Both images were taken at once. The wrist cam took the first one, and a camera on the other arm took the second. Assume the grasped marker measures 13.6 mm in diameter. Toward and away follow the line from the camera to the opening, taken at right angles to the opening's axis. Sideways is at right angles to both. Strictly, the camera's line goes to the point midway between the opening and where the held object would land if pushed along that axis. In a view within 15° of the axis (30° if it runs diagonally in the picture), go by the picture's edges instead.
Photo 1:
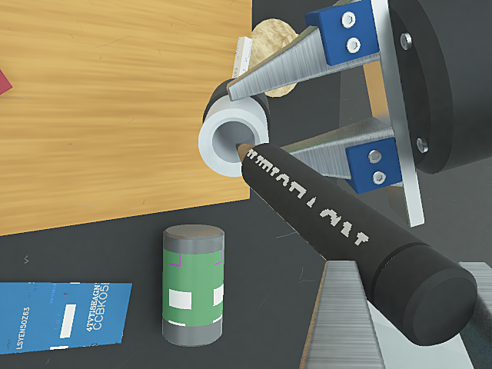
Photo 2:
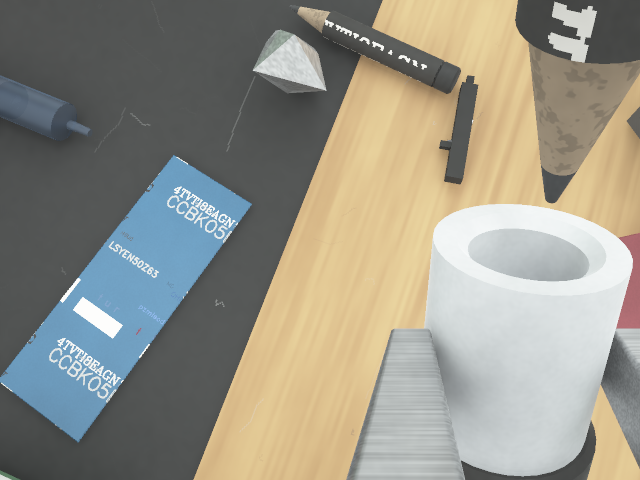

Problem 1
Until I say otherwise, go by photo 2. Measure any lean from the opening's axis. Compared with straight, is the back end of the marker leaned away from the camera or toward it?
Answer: Toward the camera
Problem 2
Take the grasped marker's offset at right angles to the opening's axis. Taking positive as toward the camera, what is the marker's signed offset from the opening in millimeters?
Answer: +1.4 mm
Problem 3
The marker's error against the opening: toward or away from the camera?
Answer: Toward
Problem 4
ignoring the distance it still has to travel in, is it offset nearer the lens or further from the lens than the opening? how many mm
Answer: nearer the lens, 1.4 mm
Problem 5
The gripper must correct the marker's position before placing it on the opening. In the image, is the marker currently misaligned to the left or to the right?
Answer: To the right
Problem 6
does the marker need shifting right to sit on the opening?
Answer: no
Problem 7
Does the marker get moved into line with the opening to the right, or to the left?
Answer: left
